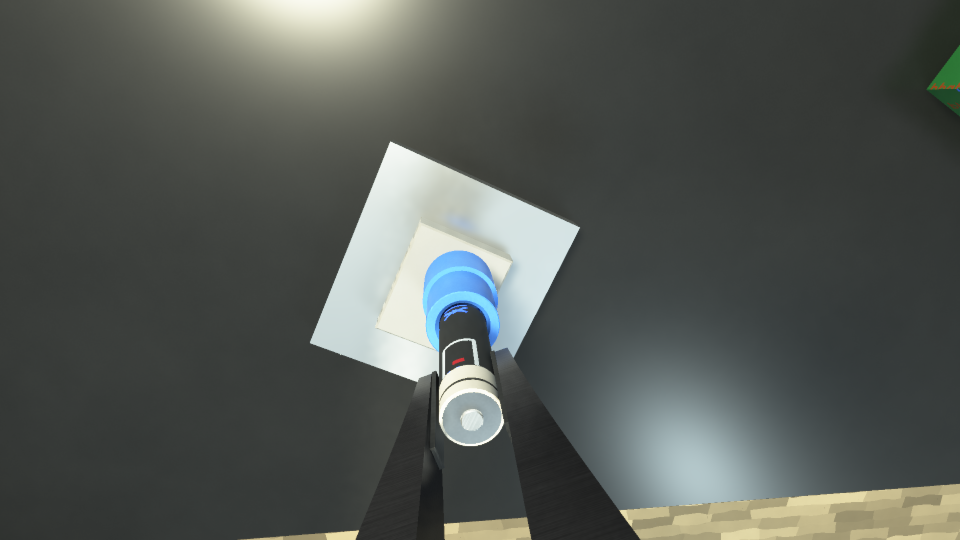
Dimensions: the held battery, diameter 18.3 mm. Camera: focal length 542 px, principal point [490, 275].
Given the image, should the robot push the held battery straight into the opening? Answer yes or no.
Yes. It's lined up and straight, so push it straight in.
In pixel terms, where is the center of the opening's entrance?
[463, 326]
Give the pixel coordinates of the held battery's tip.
[462, 326]
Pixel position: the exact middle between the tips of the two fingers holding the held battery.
[466, 369]
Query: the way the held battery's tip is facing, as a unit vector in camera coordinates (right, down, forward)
[-0.09, -0.30, 0.95]
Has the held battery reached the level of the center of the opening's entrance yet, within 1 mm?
yes
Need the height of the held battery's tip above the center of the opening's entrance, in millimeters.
0.2 mm
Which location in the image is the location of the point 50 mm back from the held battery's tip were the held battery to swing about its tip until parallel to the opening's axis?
[469, 391]
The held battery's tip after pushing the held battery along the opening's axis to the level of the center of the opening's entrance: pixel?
[462, 326]
